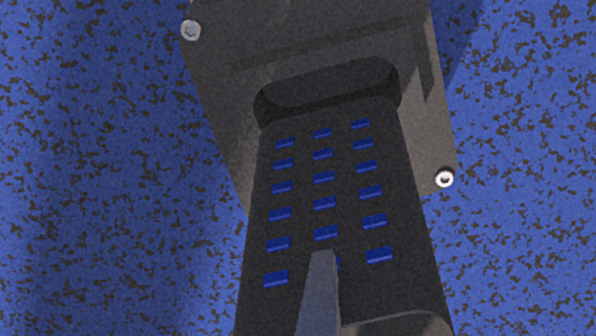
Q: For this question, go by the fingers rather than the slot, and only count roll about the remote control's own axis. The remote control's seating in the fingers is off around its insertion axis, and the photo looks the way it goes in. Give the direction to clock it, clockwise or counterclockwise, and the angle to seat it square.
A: clockwise, 4°

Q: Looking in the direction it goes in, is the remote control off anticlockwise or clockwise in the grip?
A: anticlockwise

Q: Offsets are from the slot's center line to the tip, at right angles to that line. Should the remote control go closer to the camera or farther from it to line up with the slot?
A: Closer
